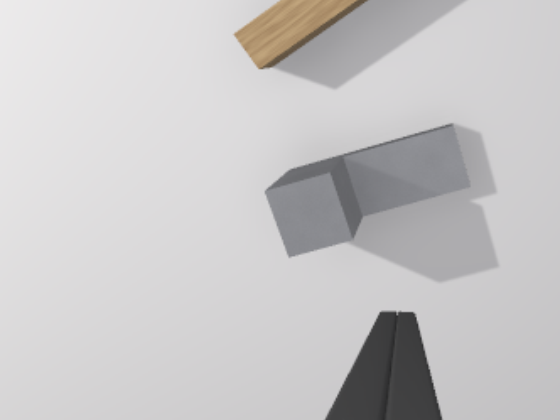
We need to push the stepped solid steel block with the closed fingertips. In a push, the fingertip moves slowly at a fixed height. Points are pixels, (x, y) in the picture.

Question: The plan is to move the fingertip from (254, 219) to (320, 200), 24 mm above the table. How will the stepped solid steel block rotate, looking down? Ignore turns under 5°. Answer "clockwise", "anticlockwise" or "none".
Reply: none
